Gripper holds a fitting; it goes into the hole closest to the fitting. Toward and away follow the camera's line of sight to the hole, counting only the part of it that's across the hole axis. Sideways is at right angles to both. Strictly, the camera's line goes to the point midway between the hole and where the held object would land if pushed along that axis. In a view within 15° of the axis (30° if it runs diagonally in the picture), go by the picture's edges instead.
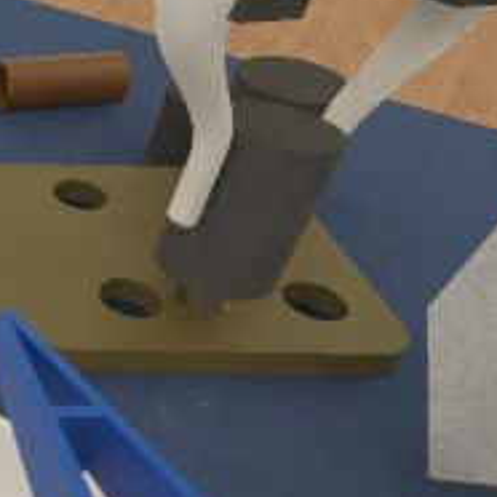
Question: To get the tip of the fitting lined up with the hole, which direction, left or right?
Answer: Left

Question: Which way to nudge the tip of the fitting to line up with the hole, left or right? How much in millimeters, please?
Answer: Left, 15.5 mm

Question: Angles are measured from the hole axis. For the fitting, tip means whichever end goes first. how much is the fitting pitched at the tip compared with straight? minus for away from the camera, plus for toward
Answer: +6°

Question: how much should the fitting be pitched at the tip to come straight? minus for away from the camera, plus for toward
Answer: -6°

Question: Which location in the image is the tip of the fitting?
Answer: (198, 299)

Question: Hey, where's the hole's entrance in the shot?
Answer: (130, 297)

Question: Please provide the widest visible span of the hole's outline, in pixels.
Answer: 65 px

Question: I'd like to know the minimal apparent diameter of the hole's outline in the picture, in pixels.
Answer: 36 px

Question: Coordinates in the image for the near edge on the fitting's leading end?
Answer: (194, 311)

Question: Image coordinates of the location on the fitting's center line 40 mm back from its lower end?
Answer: (262, 159)

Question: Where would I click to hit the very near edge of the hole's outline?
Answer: (122, 314)

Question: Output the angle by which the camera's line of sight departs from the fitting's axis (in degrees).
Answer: 62°

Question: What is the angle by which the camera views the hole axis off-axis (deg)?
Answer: 55°

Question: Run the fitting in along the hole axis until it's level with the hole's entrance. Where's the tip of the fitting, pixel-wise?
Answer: (195, 306)
